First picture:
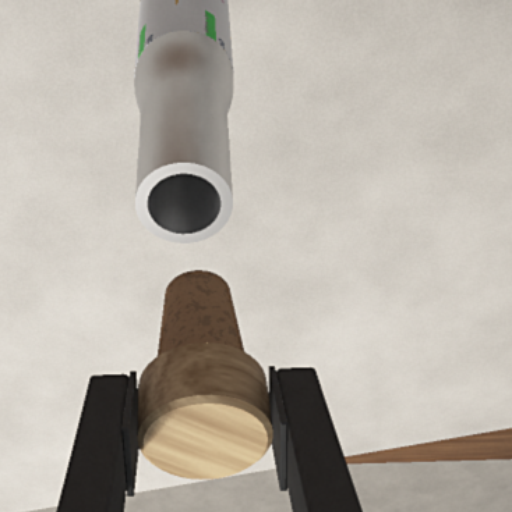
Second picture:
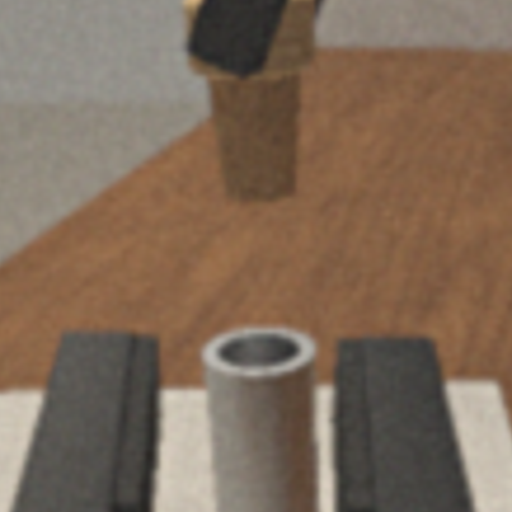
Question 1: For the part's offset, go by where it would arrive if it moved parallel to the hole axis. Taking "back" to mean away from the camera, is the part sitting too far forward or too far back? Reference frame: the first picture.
too far forward
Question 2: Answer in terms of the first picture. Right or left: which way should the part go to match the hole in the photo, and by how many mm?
Left, 2.8 mm
